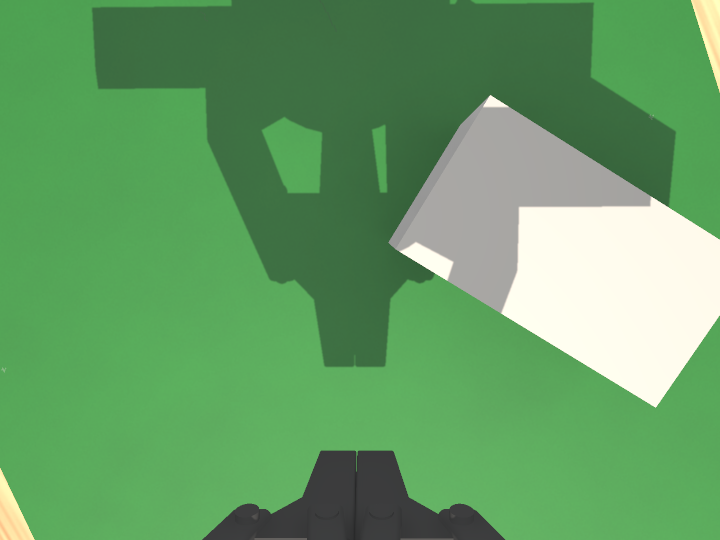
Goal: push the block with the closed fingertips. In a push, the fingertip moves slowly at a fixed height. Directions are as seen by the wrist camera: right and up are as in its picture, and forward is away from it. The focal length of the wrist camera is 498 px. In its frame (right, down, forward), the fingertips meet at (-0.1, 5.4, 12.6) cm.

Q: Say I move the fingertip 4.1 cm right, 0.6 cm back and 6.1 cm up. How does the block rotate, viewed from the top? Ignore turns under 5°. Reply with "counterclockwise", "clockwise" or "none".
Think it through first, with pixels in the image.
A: The push goes from (357, 483) to (528, 241).
In the image, it goes mostly up.
The center of mass is at (547, 251). Projected to the push's height, it's at (567, 254).
The push's line passes left of the center of mass.
Pushing up, left of the center of mass, turns it clockwise.
Answer: clockwise
